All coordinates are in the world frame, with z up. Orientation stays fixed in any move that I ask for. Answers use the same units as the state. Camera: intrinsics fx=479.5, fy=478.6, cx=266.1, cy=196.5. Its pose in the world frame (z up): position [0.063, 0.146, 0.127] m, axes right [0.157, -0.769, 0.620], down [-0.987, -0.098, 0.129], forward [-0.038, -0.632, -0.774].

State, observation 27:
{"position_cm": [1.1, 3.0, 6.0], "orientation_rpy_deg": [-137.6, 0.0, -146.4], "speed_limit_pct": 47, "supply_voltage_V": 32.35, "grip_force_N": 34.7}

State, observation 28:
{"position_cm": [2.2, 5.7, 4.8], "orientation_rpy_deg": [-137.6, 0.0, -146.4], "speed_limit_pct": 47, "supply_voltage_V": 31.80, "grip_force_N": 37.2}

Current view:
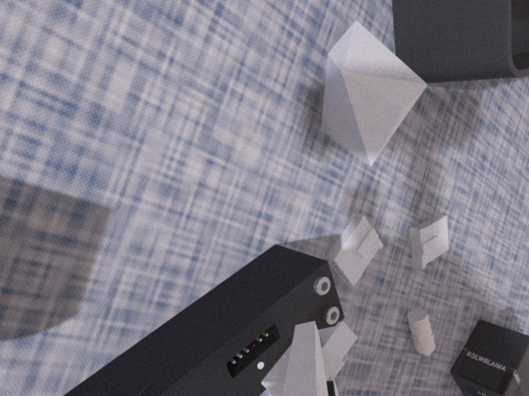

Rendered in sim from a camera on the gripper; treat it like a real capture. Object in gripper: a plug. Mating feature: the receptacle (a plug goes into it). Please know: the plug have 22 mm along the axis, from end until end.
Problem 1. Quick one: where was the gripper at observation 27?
[1.1, 3.0, 6.0]
